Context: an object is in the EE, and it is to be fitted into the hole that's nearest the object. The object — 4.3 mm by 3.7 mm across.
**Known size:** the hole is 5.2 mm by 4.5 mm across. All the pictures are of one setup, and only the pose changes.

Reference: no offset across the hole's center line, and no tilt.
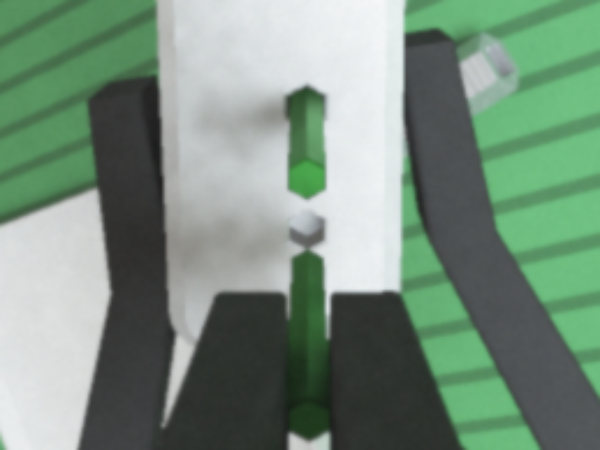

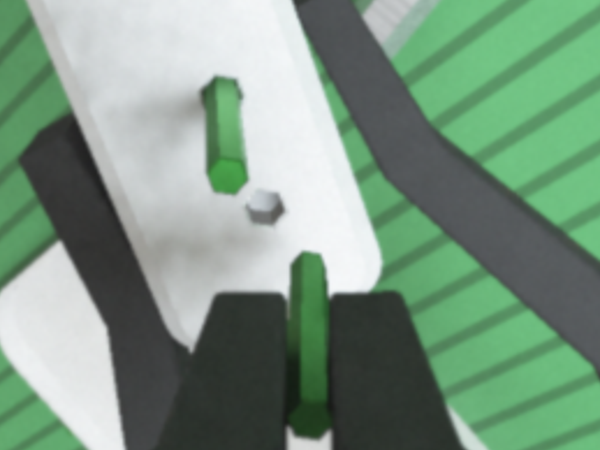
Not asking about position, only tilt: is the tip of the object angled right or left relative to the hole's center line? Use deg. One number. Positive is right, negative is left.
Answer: 4.8

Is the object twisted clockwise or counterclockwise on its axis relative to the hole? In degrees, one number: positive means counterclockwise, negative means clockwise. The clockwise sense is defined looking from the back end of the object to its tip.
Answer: 1.4

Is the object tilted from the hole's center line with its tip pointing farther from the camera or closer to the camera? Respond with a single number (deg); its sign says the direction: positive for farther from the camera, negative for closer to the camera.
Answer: 3.5
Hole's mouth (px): (265, 209)
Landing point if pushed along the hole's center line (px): (298, 217)
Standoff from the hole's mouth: 14.0 mm
